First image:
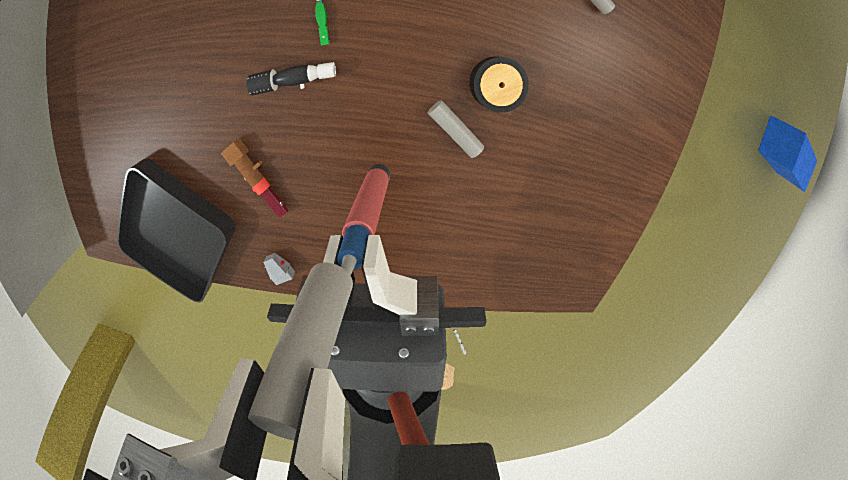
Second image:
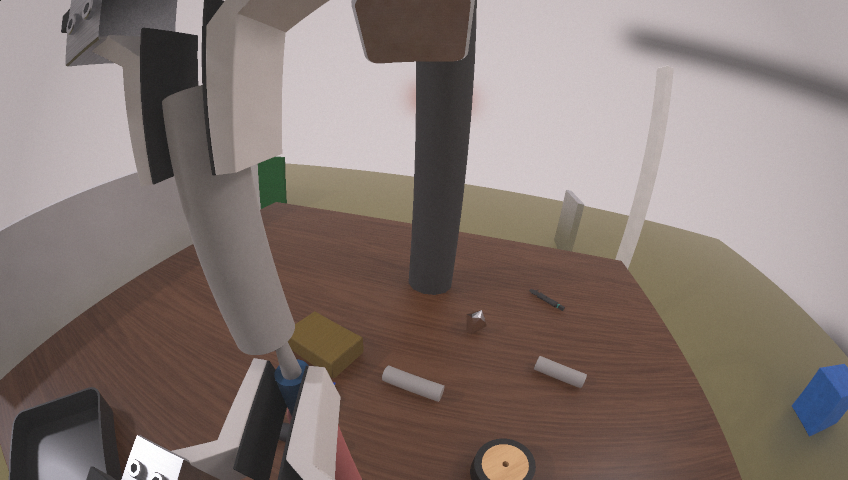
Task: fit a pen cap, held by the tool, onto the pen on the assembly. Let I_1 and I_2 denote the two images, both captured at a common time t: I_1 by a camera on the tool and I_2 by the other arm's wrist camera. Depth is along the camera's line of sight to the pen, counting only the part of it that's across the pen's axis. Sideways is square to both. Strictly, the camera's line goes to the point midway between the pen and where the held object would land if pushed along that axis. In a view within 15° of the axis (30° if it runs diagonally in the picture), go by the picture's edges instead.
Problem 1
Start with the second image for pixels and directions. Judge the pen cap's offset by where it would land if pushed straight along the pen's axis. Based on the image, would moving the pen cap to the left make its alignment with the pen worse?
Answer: Yes

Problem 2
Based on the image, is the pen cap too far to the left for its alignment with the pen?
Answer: Yes

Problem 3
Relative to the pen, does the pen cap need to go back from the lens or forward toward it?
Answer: Forward toward the lens, 3.1 mm.

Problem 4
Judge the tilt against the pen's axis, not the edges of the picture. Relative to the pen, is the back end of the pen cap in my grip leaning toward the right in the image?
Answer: No
